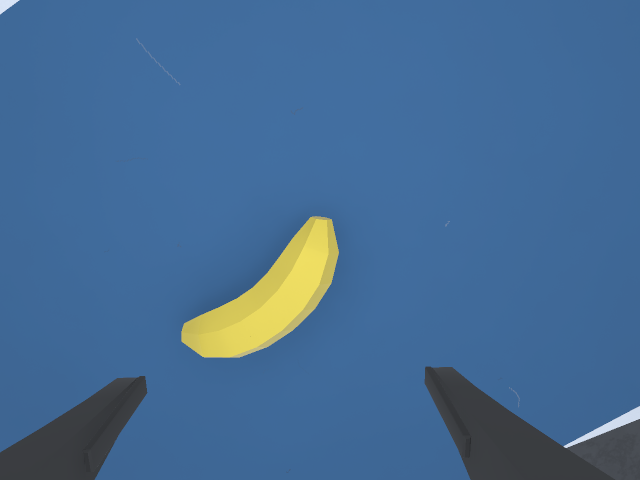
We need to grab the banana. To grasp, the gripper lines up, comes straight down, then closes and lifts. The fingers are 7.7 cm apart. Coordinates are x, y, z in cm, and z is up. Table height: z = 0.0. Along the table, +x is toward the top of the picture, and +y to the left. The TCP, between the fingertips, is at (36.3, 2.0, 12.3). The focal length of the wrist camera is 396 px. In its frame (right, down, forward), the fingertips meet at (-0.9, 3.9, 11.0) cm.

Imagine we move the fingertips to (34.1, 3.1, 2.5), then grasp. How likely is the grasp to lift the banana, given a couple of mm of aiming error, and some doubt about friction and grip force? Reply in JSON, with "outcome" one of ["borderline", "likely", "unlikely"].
{"outcome": "unlikely"}

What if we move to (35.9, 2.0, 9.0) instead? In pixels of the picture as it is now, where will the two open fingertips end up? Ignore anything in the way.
(184, 343) and (397, 336)

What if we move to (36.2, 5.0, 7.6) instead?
(118, 320) and (314, 314)

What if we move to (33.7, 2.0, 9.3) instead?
(186, 402) and (396, 395)

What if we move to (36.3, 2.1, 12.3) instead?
(144, 384) and (422, 374)

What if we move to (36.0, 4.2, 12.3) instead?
(67, 397) and (345, 387)

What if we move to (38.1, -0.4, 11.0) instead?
(242, 306) and (497, 298)
